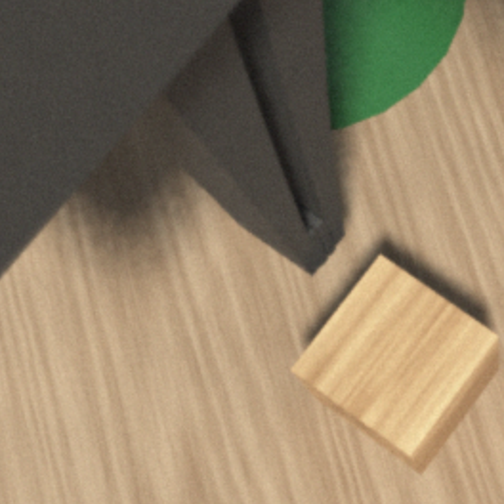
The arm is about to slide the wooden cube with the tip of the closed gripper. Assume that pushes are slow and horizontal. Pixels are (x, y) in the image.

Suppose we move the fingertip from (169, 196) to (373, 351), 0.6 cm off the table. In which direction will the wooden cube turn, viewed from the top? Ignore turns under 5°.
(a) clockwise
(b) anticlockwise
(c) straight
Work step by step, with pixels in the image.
In the image, it goes mostly right.
The center of mass is at (401, 369). Projected to the push's height, it's at (405, 378).
The push's line passes through the center of mass.
Pushing right, through the center of mass, slides it with almost no turn.
Answer: c
